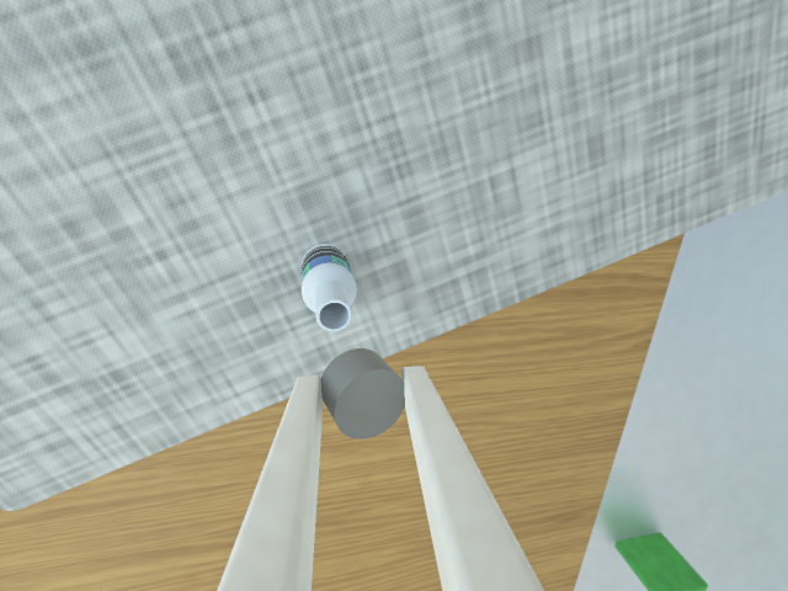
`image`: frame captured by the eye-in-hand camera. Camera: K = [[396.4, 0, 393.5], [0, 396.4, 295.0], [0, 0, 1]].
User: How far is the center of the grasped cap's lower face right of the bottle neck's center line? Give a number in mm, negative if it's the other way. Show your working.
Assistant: Leading end at x=353, y=380, bottle neck at x=334, y=316
Gap along the axis ≈ 44.8 mm
Pushed straight on, it lands at x=339, y=310
Its miss has a component of 5.8 px right
Scale that way ≈ 2.76 px/mm
Offset = 5.8 / 2.76 = 2.1 mm
So: 2.1
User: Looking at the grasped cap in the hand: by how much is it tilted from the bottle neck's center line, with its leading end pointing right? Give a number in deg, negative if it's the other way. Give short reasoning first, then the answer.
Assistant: Leading end at x=353, y=380
10 mm back along its center line: x=368, y=400
If it were straight, that would be at x=358, y=403
The difference has a component of 10.4 px right
At about 4.17 px/mm, that's 10.4 / 4.17 = 2.5 mm
Its tail end leans asin(2.5 / 10) = 14° that way, so its leading end points left
So: -14
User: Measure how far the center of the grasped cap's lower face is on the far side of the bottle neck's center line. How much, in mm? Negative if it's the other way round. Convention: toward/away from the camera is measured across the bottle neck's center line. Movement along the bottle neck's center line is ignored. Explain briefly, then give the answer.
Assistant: Leading end at x=353, y=380, bottle neck at x=334, y=316
Gap along the axis ≈ 44.8 mm
Pushed straight on, it lands at x=339, y=310
Its miss has a component of 4.3 px closer to the camera
Scale that way ≈ 2.47 px/mm
Offset = 4.3 / 2.47 = 1.7 mm
So: -1.7
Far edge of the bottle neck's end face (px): x=337, y=331
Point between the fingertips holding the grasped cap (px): x=362, y=383
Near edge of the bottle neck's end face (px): x=331, y=300
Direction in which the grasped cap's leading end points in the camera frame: [-0.45, -0.31, 0.84]
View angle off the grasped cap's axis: 37°
